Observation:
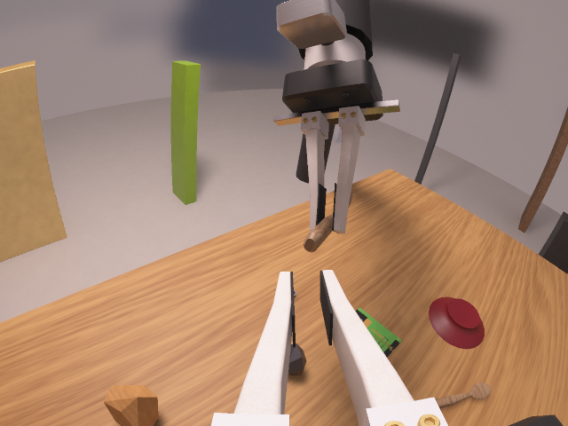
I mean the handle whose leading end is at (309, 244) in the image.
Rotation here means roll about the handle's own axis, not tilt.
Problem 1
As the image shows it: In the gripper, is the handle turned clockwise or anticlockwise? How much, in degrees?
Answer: 29 degrees clockwise
